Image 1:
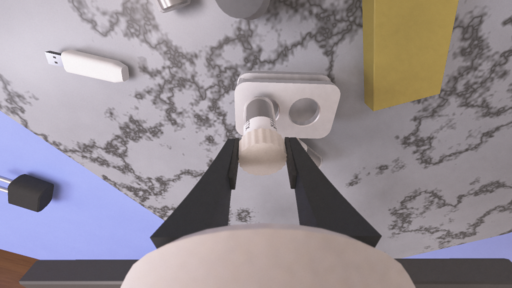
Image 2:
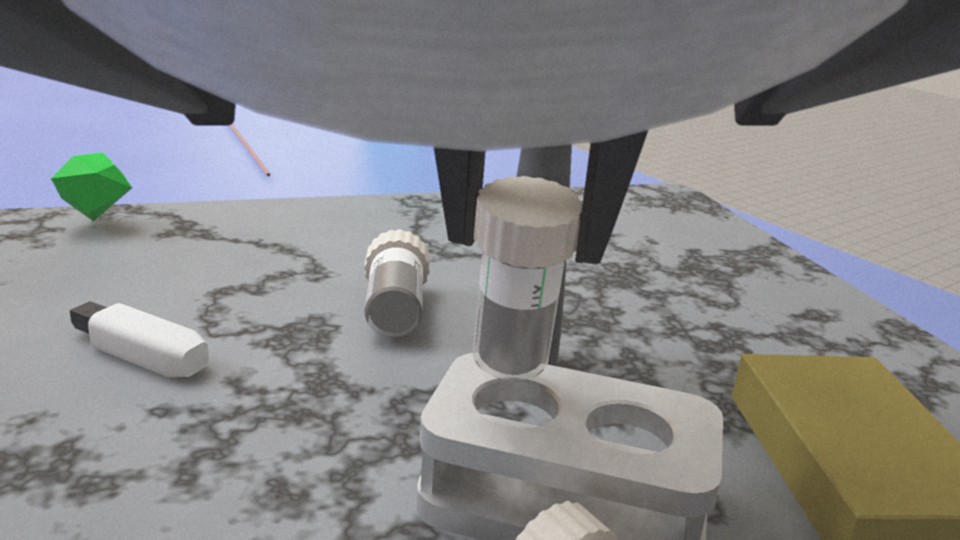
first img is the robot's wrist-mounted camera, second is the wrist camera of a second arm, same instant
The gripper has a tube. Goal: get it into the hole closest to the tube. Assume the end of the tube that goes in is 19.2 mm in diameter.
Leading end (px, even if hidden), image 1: (258, 108)
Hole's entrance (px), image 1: (264, 111)
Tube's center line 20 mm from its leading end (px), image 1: (260, 127)
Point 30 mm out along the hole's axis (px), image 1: (265, 134)
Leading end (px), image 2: (510, 358)
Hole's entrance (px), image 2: (516, 401)
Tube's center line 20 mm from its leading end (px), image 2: (518, 293)
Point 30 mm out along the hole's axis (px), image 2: (528, 293)
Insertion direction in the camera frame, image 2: [-0.08, 0.91, 0.41]
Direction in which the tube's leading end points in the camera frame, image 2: [-0.09, 0.84, 0.54]
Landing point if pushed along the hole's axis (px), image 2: (507, 385)
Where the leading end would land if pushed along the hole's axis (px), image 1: (258, 103)
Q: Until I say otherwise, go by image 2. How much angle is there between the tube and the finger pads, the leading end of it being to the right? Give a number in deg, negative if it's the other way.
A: -2
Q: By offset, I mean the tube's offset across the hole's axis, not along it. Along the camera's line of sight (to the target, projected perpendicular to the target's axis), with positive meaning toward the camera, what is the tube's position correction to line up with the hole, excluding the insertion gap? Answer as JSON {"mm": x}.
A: {"mm": 7}
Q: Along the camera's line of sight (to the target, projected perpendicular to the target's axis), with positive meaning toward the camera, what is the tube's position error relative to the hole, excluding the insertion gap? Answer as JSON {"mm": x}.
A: {"mm": -7}
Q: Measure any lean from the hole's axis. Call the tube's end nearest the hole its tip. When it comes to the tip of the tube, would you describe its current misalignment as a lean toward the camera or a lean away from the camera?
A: Away
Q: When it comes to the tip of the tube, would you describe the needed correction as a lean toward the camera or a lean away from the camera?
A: Toward
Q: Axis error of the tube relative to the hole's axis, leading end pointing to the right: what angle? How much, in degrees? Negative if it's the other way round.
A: -1
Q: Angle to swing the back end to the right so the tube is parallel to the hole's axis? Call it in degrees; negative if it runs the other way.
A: -1
